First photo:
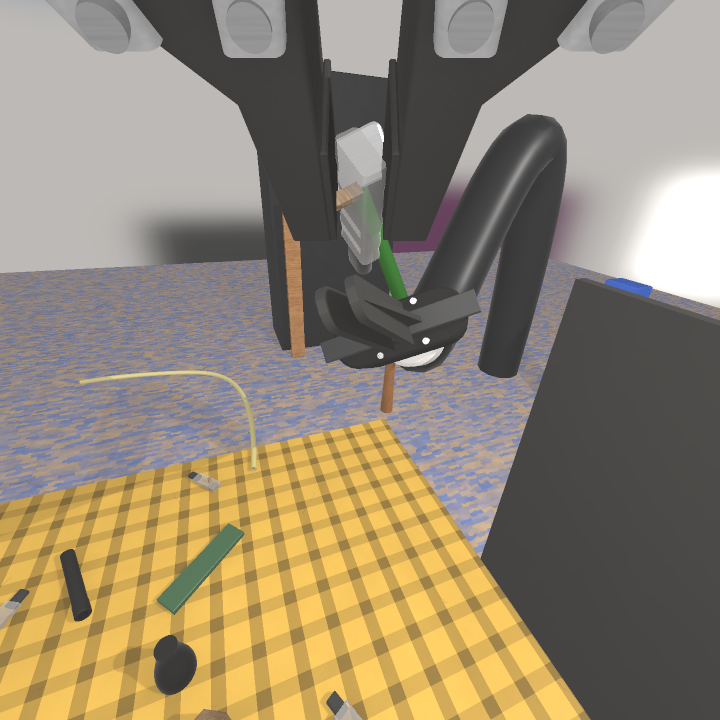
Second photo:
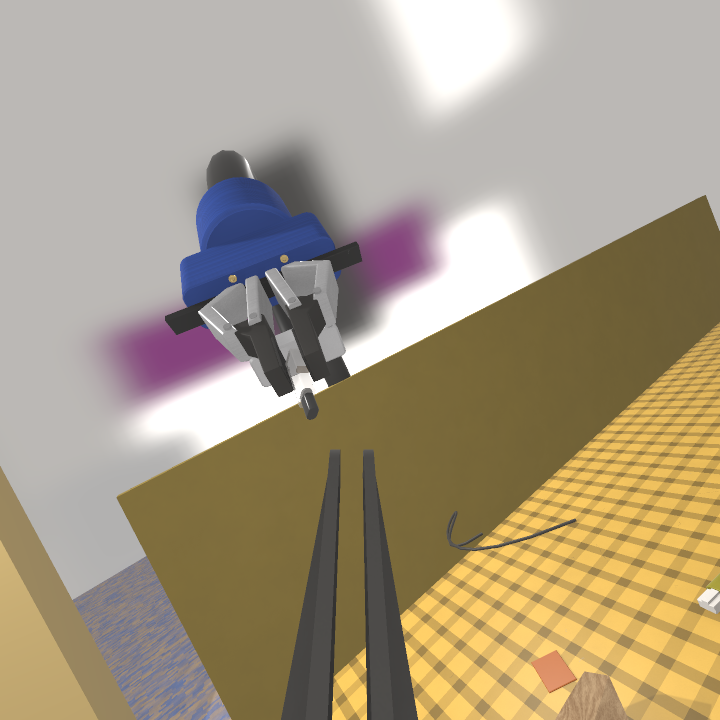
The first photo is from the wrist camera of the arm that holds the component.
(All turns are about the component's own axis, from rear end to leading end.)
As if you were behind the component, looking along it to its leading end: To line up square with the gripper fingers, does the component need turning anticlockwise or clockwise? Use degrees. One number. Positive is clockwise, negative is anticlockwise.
31
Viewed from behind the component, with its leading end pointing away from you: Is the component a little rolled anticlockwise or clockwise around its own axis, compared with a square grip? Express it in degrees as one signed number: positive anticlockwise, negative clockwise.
31
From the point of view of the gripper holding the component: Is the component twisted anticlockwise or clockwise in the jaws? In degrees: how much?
31° anticlockwise
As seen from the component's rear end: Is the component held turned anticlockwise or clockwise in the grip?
Anticlockwise
